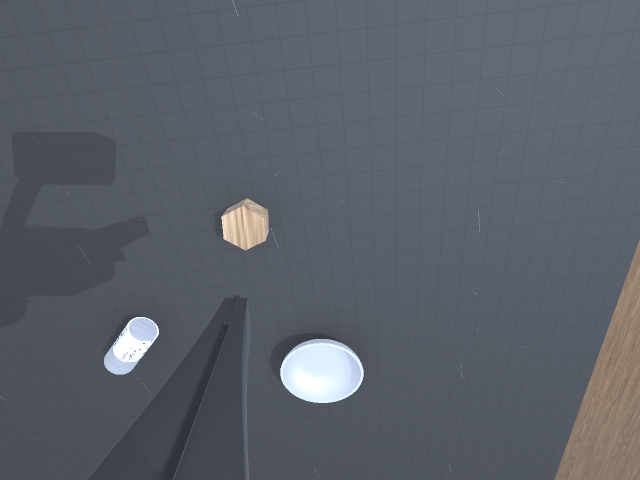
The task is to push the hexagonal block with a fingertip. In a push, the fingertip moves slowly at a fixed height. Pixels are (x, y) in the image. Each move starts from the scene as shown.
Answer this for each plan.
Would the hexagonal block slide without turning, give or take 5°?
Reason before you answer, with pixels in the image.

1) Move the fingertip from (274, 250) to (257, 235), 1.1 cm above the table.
Center of mass: (246, 224)
The line of the push goes through the center of mass.
That leaves almost no lever to turn it.
Answer: Yes.

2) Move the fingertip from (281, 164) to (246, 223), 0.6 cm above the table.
Center of mass: (246, 224)
The line of the push goes through the center of mass.
That leaves almost no lever to turn it.
Answer: Yes.
